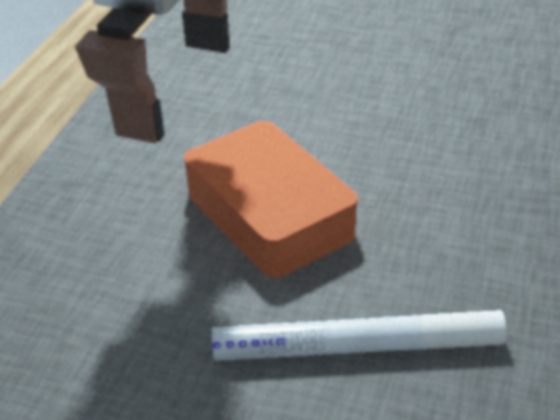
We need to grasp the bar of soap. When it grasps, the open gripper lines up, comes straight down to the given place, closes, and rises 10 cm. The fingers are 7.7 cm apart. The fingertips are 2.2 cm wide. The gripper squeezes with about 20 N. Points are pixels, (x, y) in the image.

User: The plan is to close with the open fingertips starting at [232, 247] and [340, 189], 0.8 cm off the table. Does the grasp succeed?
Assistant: Yes.
